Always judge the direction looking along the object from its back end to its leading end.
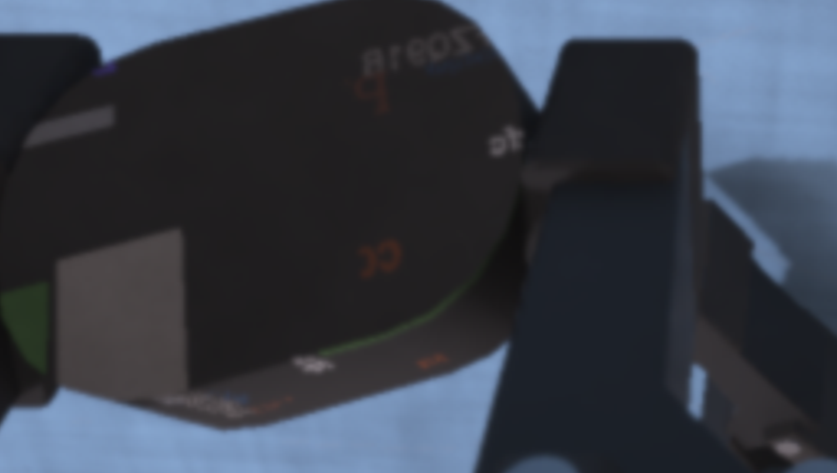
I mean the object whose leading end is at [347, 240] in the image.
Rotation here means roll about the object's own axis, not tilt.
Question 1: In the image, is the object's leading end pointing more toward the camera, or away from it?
away

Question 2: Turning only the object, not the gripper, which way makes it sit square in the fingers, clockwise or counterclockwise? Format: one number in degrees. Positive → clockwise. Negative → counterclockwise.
15

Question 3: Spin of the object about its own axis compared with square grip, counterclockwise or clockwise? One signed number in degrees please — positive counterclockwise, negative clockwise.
15
